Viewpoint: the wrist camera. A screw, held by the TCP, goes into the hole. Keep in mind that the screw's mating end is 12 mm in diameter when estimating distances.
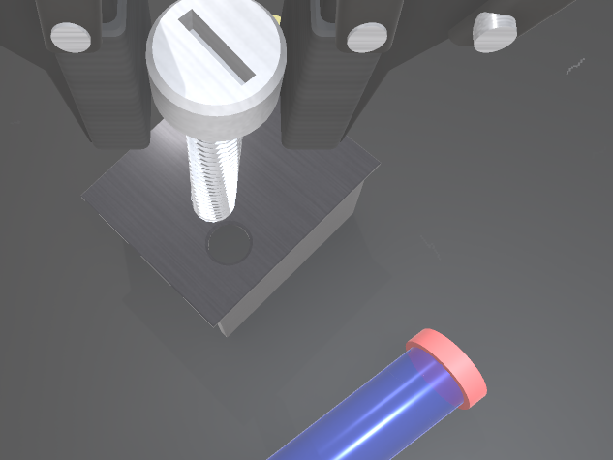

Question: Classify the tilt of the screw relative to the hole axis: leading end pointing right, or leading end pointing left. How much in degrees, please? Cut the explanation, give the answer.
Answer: 6 degrees left
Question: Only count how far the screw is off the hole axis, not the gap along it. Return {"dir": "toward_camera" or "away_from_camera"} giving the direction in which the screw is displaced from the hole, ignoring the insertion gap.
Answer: {"dir": "away_from_camera"}
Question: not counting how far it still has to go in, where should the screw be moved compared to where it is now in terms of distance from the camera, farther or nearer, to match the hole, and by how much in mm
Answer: nearer, 1.3 mm
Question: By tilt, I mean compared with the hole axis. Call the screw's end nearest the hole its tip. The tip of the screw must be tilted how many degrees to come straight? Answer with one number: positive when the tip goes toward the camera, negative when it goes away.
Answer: +4°
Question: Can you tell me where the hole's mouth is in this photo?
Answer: (228,242)
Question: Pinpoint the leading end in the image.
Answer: (213,202)
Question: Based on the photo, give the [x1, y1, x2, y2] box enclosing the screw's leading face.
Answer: [192, 182, 234, 222]
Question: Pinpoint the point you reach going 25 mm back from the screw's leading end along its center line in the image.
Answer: (214,159)
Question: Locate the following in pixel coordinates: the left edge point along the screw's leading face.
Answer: (192,206)
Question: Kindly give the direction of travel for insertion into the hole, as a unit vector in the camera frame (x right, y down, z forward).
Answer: [0.12, 0.23, 0.97]
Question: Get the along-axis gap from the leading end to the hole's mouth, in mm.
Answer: 29.0
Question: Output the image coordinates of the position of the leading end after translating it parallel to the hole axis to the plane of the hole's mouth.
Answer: (223,240)
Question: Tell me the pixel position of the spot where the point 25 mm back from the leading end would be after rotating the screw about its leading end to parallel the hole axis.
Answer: (201,155)
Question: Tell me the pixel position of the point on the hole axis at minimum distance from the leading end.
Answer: (220,204)
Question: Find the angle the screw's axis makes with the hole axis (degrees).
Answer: 7
